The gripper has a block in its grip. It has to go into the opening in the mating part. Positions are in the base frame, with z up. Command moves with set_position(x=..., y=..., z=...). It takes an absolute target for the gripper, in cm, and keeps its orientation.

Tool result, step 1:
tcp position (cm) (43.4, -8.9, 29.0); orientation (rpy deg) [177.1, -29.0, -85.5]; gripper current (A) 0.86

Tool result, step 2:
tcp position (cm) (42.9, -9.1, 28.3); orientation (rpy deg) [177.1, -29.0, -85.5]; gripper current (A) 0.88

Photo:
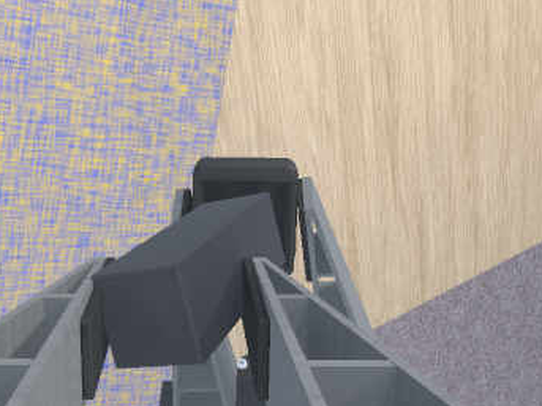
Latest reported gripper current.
0.88 A
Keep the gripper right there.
set_position(x=42.9, y=-9.1, z=28.3)
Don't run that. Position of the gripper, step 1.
(43.4, -8.9, 29.0)
